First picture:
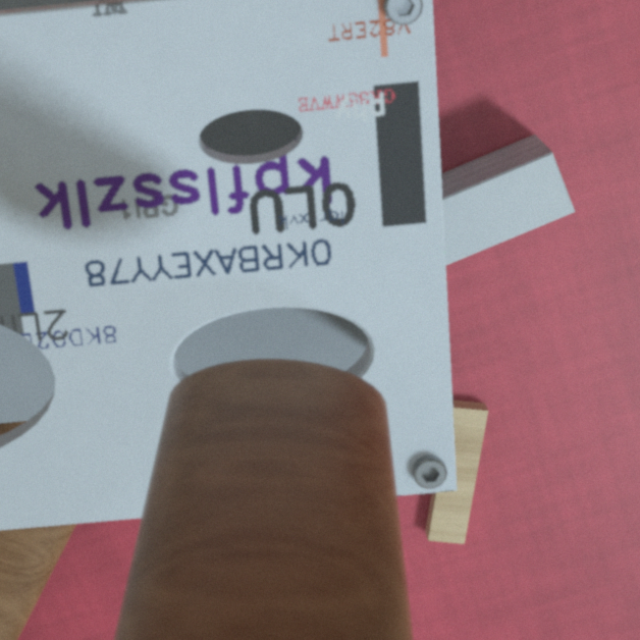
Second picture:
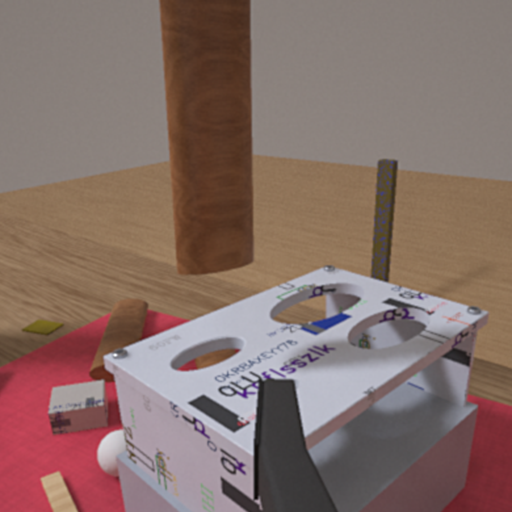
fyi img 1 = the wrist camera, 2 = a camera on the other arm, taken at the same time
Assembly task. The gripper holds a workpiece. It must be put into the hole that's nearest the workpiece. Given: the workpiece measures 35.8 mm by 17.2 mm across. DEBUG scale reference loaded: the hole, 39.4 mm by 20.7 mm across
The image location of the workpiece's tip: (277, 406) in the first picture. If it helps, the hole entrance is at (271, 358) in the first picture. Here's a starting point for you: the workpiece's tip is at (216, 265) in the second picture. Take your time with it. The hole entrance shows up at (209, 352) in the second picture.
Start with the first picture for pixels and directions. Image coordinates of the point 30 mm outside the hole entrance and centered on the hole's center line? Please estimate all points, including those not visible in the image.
(277, 424)
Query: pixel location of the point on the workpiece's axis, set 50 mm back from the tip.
(267, 587)
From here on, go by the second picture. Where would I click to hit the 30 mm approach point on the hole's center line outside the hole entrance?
(204, 291)
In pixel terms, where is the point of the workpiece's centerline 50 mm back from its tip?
(211, 137)
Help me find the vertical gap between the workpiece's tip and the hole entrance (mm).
44.1 mm
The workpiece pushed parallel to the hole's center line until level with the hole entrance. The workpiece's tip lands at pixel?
(223, 360)
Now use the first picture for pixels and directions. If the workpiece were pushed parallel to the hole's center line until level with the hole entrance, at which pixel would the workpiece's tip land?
(269, 311)
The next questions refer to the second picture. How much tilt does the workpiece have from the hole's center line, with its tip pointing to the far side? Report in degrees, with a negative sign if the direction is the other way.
-4
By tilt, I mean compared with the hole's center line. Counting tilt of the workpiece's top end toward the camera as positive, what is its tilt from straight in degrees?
-4°
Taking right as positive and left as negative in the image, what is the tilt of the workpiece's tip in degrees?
-2°
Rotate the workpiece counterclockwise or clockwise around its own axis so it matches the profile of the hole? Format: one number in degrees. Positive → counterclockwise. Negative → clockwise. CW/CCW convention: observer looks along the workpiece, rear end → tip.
6
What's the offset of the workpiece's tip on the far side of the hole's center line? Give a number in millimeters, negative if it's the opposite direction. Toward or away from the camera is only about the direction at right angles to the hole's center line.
-8.1
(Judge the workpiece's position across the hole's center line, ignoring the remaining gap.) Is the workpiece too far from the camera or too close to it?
Too close to the camera, by 8.1 mm.
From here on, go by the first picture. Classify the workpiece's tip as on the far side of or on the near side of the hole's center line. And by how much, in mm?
near side, 10.0 mm
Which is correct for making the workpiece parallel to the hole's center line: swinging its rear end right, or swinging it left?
right
